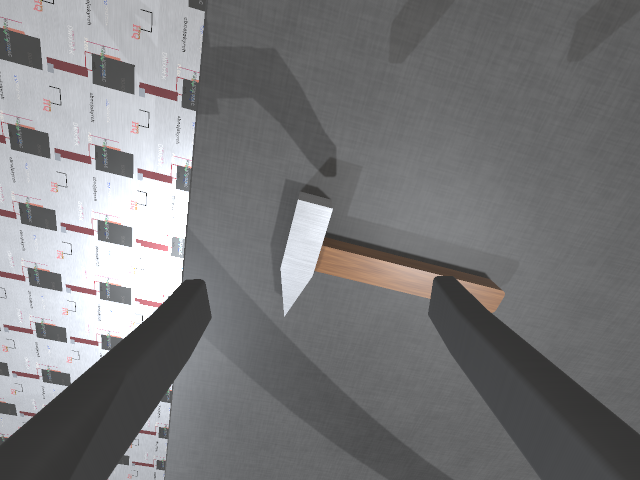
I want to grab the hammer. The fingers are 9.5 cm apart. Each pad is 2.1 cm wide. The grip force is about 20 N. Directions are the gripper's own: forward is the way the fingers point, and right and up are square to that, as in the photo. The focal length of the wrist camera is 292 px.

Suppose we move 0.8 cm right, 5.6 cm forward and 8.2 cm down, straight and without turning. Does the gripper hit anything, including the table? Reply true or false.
false

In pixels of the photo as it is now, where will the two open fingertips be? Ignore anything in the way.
[264, 353] and [397, 351]

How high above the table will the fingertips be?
5.3 cm

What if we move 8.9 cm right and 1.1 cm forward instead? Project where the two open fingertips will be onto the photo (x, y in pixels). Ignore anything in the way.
[408, 283] and [611, 280]

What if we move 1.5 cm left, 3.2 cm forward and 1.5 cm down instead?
[205, 289] and [379, 287]

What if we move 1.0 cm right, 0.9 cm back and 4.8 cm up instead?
[205, 193] and [487, 190]

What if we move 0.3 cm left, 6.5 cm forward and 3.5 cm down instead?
[244, 289] and [384, 287]

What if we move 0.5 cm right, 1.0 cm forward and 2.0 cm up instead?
[220, 248] and [439, 245]

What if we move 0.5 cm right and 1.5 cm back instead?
[208, 323] and [458, 319]

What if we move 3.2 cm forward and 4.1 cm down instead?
[238, 329] and [401, 326]
